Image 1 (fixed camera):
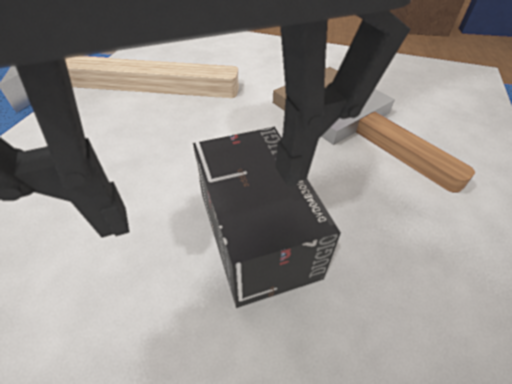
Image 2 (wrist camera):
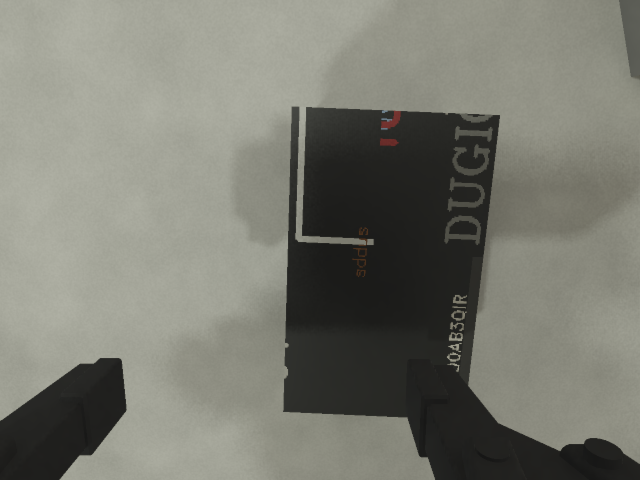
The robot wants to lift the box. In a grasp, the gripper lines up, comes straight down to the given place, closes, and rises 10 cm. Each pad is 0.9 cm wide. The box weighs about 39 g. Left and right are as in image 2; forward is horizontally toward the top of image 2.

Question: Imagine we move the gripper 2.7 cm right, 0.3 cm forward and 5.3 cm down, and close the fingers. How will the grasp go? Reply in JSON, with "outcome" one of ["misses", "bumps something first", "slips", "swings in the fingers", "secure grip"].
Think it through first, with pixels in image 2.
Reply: Open fingertips: [278, 292] and [459, 292]
Their height above the table: 1.0 cm
Way in: clear.
The fingers overlap it by 3.3 cm from their tips.
Width at the pads: 4.7 cm
Once gripped, the pads press on it head-on.
Weight: about 39 g
Center of mass: [374, 254], 1.5 cm horizontally from the middle of where it's gripped
The pads can hold that.
Answer: {"outcome": "secure grip"}

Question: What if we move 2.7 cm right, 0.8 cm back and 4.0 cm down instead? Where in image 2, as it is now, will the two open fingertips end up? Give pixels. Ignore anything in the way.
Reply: [275, 341] and [470, 342]
